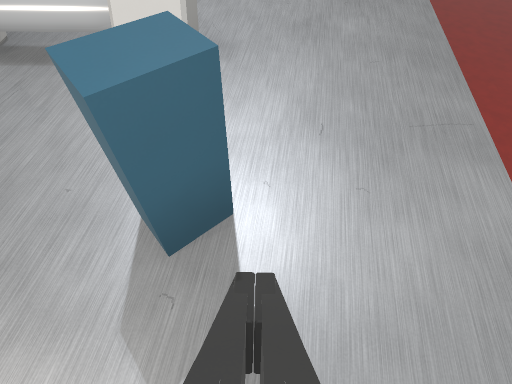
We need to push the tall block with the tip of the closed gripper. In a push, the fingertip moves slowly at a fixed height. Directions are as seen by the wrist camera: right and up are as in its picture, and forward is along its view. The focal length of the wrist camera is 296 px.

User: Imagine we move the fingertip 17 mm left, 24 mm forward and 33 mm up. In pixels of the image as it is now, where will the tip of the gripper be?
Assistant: [216, 201]

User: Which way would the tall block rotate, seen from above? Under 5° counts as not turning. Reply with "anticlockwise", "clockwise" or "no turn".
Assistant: anticlockwise
